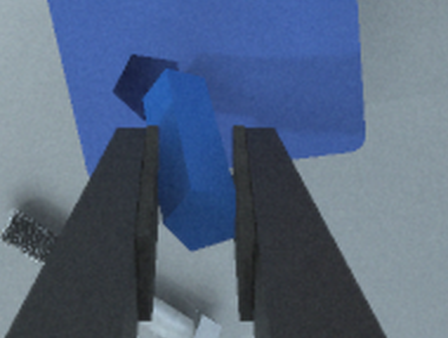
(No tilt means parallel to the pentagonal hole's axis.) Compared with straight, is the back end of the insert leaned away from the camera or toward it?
Away from the camera
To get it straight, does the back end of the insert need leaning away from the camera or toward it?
Toward the camera
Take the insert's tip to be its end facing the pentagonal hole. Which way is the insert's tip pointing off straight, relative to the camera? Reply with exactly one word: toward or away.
toward
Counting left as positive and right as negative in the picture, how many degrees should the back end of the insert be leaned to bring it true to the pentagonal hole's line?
8°
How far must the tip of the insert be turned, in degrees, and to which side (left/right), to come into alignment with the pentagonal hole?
8 degrees, right
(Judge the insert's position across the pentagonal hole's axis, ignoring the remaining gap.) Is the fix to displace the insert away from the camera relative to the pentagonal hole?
Yes
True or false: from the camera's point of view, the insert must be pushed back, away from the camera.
True
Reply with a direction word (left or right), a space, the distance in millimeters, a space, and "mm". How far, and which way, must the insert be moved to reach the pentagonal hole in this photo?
left 4.8 mm
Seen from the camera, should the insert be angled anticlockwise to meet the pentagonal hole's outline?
Yes
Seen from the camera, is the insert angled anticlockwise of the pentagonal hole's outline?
No
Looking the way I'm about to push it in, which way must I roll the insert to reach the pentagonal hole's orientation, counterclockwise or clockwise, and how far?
Counterclockwise, 8°.
